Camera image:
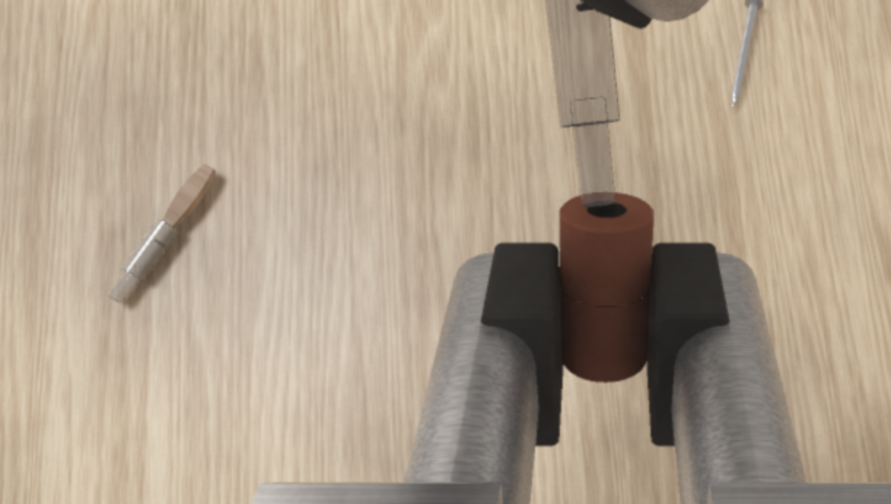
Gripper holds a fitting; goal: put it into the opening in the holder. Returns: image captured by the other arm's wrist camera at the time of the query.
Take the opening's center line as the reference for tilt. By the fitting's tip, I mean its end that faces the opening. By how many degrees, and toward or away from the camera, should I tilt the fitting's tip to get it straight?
15 degrees, away from the camera.
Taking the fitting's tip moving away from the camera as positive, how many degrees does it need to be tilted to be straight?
15°
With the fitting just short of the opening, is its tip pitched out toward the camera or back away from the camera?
Out toward the camera
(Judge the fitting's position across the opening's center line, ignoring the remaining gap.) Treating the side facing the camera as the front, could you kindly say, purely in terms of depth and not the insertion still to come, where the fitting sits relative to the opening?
In front of it
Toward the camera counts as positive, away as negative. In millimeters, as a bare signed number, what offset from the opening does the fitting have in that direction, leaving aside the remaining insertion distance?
1
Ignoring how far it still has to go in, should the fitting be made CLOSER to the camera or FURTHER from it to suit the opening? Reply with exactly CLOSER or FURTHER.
FURTHER
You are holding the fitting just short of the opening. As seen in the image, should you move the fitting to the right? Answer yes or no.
Yes
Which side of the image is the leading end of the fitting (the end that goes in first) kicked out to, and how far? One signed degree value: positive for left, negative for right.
-7°
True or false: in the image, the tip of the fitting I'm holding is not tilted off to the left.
True
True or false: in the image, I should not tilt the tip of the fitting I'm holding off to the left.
False
